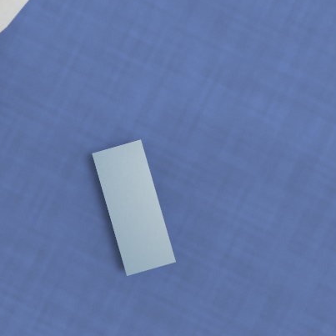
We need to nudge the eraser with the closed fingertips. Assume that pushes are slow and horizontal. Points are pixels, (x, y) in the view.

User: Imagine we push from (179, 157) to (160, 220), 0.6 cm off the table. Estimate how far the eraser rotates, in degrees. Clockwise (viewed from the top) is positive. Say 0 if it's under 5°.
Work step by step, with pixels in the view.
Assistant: In the view, it goes mostly down.
The center of mass is at (133, 206).
The push's line passes right of the center of mass.
Pushing down, right of the center of mass, turns it clockwise.
Answer: 9
